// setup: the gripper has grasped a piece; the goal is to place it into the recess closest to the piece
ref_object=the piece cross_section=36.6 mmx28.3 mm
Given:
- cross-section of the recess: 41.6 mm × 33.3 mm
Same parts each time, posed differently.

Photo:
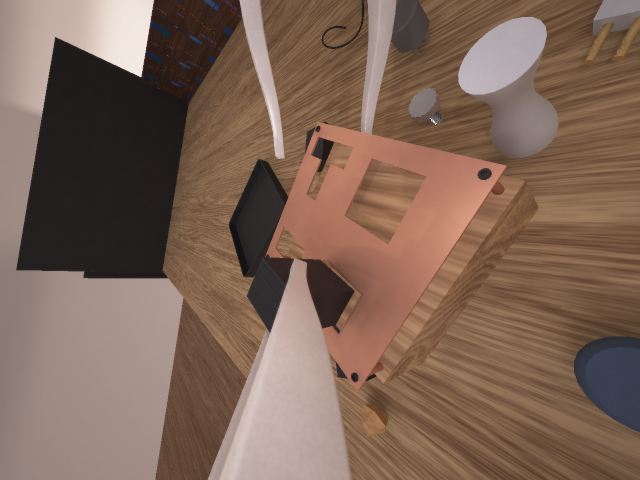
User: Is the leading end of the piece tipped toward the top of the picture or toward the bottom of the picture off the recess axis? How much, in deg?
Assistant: Up, 2°

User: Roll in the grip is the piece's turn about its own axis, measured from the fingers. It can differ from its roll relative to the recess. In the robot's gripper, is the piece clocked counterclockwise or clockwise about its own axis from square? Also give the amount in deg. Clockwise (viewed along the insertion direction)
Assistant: 0°

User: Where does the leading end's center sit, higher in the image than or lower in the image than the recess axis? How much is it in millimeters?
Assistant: Higher, 3 mm

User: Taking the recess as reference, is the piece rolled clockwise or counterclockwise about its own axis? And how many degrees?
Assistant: 0°

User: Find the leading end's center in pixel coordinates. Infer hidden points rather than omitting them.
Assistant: [328, 290]

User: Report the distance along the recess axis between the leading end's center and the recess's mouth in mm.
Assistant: 2 mm

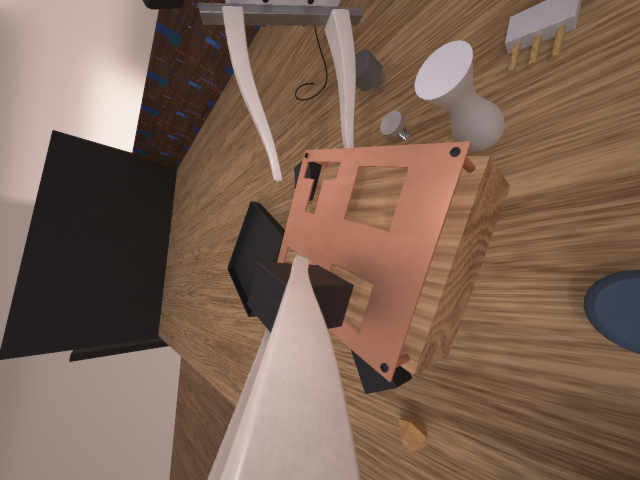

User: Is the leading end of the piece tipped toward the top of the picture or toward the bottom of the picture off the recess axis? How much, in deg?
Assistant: 0°

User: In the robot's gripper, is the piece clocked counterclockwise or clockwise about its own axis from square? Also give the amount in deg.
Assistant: Counterclockwise, 14°

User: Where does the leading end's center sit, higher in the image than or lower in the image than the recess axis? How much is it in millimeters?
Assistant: Higher, 1 mm

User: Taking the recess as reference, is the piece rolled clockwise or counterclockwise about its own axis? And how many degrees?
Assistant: 0°

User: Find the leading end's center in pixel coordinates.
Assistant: [329, 293]

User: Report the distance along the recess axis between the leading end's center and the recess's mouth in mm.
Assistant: 14 mm

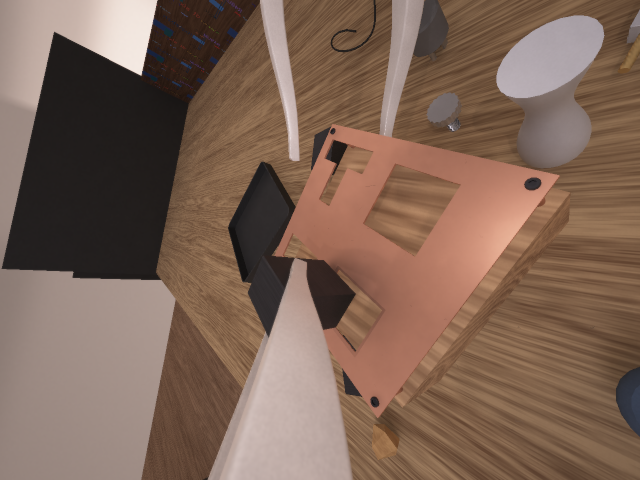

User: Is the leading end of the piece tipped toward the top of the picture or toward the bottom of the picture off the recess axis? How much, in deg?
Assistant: Up, 1°

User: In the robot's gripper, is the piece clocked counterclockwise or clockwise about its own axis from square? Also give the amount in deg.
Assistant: Clockwise, 2°

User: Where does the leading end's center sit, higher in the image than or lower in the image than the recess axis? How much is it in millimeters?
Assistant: Higher, 11 mm

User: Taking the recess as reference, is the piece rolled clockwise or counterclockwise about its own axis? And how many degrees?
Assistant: Clockwise, 2°

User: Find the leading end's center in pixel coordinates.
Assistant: [330, 292]

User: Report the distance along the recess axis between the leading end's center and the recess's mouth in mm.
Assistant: 2 mm

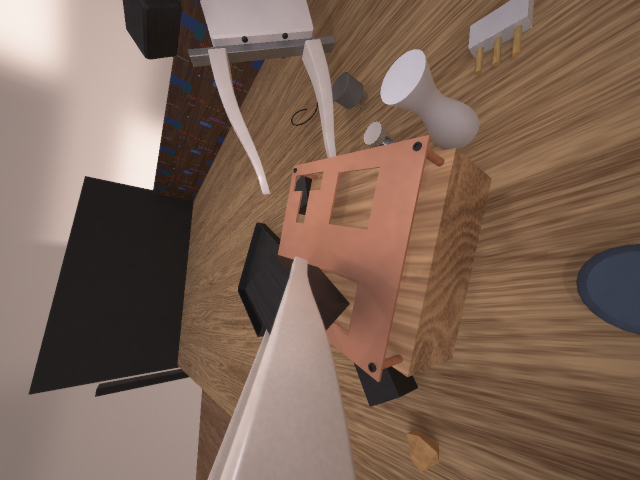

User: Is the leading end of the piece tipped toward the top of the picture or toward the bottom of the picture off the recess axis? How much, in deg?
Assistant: Down, 5°

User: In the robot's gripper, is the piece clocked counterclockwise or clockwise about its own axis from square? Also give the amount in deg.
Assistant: Clockwise, 7°

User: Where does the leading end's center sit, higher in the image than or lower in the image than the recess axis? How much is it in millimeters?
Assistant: Lower, 1 mm

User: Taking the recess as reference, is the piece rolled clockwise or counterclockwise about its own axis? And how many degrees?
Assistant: Clockwise, 25°

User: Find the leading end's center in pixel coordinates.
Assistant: [321, 298]

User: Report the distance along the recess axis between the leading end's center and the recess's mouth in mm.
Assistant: 9 mm

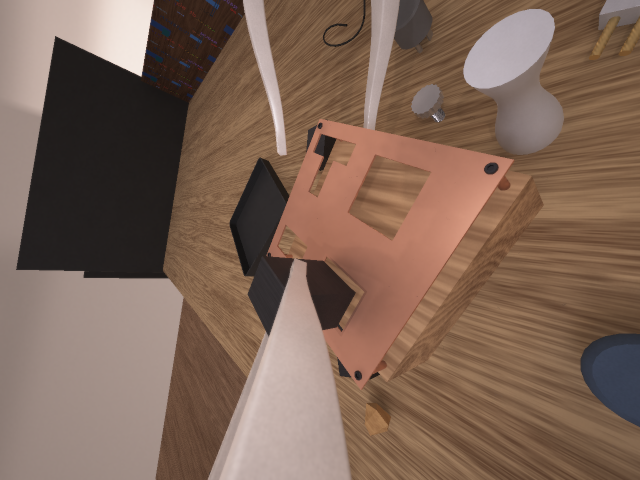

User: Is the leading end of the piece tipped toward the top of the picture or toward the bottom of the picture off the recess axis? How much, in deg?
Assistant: 0°

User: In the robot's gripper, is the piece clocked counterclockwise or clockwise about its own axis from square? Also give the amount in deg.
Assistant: 0°

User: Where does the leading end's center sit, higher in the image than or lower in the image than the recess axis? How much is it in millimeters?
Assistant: 0 mm

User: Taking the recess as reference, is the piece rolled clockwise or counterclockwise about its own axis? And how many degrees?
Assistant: 0°

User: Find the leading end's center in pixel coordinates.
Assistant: [330, 292]

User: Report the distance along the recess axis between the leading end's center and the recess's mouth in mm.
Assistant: 2 mm

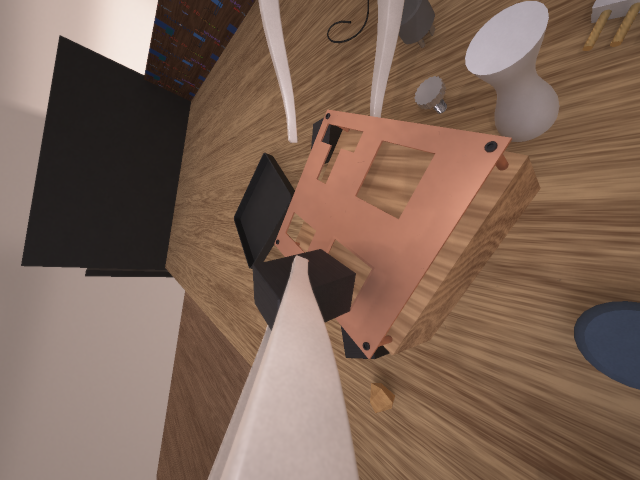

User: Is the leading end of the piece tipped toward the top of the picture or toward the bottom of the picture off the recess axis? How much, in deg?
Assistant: Up, 16°

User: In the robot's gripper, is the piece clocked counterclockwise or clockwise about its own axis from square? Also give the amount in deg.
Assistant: Counterclockwise, 7°

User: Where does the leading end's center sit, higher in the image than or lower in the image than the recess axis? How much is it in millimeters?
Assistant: Lower, 5 mm

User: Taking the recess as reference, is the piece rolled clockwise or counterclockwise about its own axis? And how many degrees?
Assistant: Counterclockwise, 7°

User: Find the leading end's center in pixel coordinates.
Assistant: [335, 278]

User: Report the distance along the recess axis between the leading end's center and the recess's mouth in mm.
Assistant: 14 mm

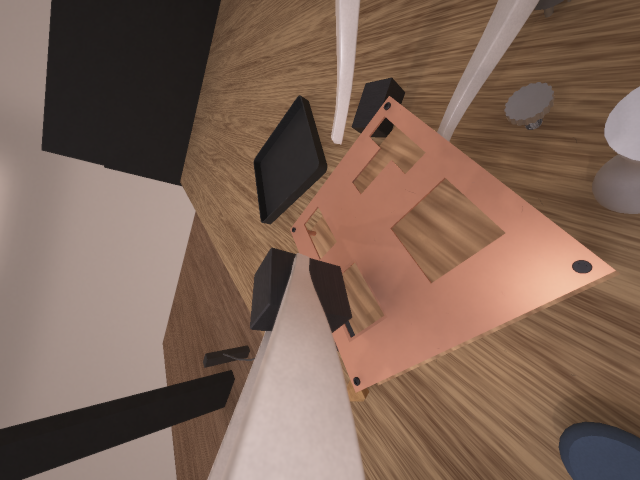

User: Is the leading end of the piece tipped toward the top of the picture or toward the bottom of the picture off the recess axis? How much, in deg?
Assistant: Down, 13°

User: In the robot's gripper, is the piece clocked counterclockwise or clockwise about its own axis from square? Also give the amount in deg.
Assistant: Clockwise, 21°

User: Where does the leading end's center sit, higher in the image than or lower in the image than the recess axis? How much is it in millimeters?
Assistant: 0 mm

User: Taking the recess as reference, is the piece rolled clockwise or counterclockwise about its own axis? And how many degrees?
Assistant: Clockwise, 1°

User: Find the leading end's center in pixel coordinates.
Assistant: [334, 301]

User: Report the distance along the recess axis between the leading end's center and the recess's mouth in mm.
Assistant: 18 mm

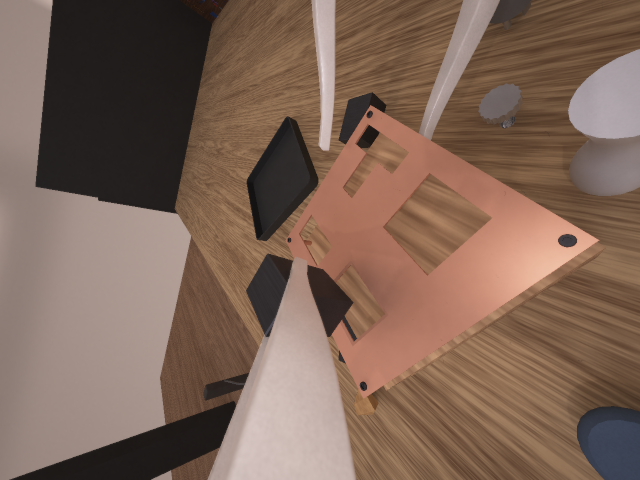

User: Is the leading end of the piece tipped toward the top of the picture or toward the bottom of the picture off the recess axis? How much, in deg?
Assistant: Down, 9°

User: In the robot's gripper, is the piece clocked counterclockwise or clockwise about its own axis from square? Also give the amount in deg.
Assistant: 0°

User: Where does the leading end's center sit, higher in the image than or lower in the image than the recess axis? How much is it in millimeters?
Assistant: Higher, 2 mm

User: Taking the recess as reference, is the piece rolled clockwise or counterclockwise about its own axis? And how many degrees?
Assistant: Counterclockwise, 14°

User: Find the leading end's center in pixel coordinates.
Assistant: [327, 301]

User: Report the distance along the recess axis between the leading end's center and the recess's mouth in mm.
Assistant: 15 mm
